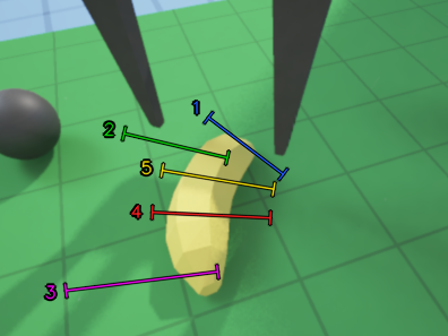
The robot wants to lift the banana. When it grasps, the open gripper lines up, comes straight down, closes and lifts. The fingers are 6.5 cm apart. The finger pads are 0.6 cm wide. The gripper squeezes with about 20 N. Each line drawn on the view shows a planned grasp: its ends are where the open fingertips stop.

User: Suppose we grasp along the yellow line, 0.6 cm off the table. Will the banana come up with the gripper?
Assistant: Yes
